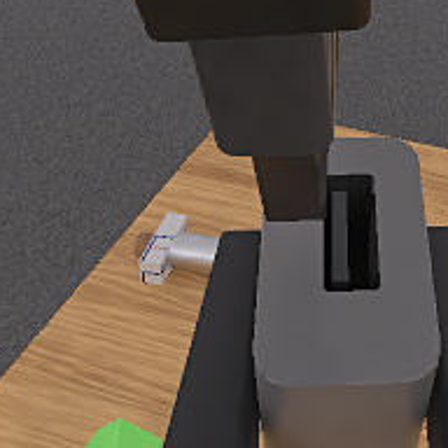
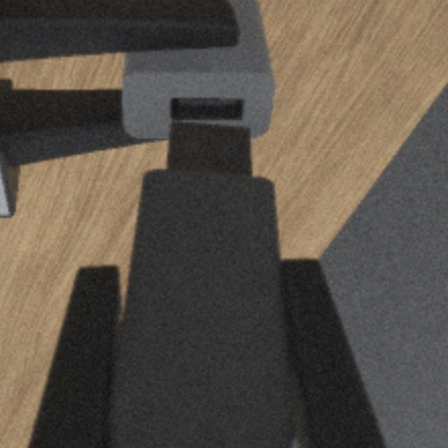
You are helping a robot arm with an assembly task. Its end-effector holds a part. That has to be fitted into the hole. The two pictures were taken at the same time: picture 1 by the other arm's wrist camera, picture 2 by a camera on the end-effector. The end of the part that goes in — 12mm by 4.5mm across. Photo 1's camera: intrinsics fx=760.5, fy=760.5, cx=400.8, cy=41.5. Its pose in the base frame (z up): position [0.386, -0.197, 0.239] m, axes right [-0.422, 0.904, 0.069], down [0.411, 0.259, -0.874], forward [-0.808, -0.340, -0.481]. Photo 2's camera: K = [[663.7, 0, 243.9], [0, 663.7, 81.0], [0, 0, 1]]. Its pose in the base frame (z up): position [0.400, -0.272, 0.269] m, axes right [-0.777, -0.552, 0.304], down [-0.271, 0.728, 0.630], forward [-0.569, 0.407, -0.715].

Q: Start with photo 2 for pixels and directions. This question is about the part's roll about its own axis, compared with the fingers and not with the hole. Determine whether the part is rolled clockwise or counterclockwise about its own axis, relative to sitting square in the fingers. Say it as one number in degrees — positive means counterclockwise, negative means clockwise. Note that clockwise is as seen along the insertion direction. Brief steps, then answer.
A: Across its tip, its midline runs from [169, 131] to [248, 137]
Square in the fingers, that would run from [169, 133] to [249, 135]
So it's rolled about 4° clockwise
Answer: -4
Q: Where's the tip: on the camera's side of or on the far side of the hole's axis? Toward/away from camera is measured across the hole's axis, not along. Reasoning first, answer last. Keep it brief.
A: Photo 2: tip at [209, 134], hole at [207, 109]
Photo 1: tip at [300, 157], hole at [350, 228]
Let g be the gap along the axis, d the offset away from photo 2's camera, and s the offset to the right in photo 2
s ≈ 0.1 mm
In photo 2 it looks 3.9 mm out along the axis: 0.67 g + 0.74 d = 3.9
In photo 1 it looks -4.3 mm across the axis (right is positive): 0.99 d - 0.17 s = -4.3
Solving: g = 10.6 mm, d = -4.3 mm
Answer: Camera's side
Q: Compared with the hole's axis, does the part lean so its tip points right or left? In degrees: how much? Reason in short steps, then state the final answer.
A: Tip at [209, 134]
30 mm back along its center line: [204, 302]
If it were straight, that would be at [221, 313]
The difference has a component of 16.5 px left
At about 8.64 px/mm, that's 16.5 / 8.64 = 1.9 mm
Its rear end leans asin(1.9 / 30) = 4° that way, so its tip points right
Answer: Right, 4 degrees
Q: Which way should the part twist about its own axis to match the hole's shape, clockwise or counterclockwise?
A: Counterclockwise
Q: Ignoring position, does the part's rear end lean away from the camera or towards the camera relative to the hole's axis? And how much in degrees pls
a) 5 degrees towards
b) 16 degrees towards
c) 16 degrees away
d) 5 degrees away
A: a
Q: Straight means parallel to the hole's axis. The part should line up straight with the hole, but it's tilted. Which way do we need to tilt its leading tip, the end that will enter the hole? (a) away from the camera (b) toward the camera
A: b
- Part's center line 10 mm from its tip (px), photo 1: [288, 74]
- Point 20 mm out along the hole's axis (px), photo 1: [358, 69]
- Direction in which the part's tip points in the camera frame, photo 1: [-0.01, 0.69, 0.72]
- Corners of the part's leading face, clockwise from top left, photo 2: [170, 119], [250, 126], [246, 148], [169, 142]
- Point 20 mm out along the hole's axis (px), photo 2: [213, 201]
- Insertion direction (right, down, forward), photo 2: [-0.09, -0.64, 0.77]
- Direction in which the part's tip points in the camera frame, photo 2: [-0.02, -0.58, 0.82]
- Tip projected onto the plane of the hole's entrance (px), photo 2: [206, 89]
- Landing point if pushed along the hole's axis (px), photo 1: [301, 233]
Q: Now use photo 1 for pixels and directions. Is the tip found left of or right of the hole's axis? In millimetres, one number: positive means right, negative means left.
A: -4.3
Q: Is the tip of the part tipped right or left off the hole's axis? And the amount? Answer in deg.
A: Right, 4 degrees
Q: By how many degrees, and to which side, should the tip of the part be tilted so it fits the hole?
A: 4° to the left
